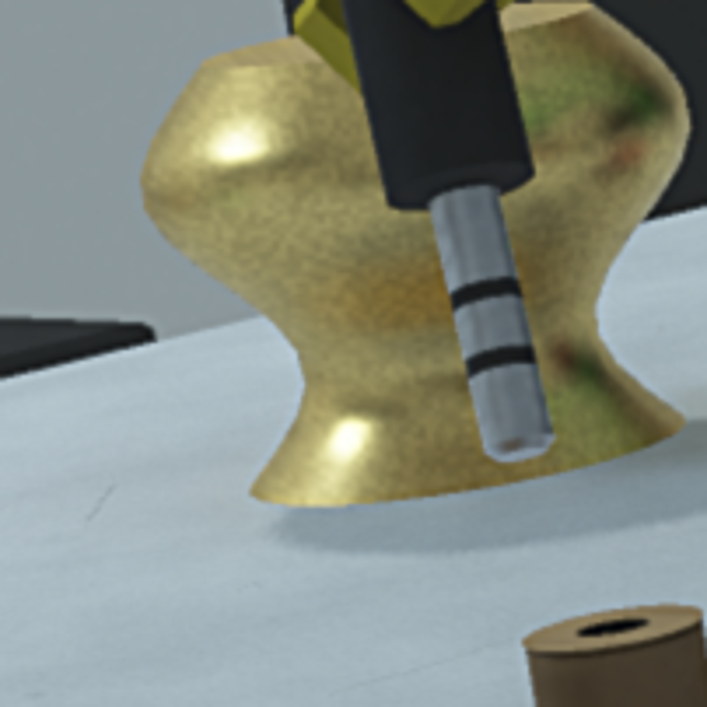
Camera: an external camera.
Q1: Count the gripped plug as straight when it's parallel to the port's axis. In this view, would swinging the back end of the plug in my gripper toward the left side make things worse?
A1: Yes

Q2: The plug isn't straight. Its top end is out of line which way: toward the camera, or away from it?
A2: away

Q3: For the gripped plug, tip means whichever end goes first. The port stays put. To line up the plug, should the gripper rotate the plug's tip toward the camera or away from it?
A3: Rotate the tip 21° away from the camera.

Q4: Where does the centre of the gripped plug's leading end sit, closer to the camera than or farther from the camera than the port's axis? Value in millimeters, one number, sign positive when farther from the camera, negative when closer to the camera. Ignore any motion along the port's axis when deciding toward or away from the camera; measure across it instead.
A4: -0.8

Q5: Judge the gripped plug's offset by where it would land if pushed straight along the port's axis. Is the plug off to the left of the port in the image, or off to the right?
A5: It's off to the left.

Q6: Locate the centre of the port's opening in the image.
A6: (613, 628)

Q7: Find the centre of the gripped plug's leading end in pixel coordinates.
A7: (522, 454)

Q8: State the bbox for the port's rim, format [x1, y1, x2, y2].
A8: [575, 618, 650, 637]

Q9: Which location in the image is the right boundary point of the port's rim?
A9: (650, 621)

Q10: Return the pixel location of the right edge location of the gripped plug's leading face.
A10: (546, 449)

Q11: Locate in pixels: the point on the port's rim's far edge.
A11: (611, 621)

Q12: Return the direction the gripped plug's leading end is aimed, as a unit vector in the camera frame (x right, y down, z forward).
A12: [0.24, 0.96, -0.17]

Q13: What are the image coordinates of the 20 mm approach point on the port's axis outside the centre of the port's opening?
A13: (548, 236)

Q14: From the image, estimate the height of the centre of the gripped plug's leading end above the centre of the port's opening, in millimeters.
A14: 9.6 mm

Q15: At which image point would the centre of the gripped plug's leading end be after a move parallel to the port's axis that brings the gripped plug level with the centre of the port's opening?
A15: (553, 641)
